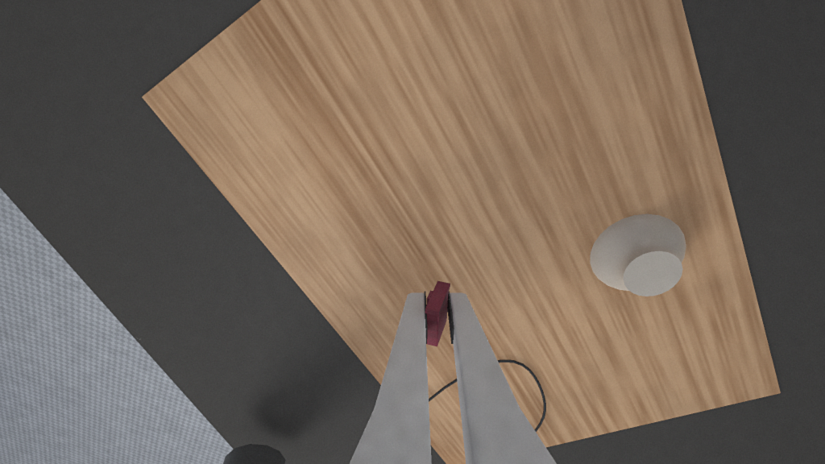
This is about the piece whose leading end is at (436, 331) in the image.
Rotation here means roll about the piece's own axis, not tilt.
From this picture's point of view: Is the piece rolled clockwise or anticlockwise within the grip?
Clockwise
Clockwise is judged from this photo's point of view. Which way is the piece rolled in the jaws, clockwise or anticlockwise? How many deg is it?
Clockwise, 18°
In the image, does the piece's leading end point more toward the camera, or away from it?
Away
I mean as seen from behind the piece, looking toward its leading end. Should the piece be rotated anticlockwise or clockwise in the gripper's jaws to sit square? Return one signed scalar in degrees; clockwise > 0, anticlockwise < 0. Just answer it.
-18
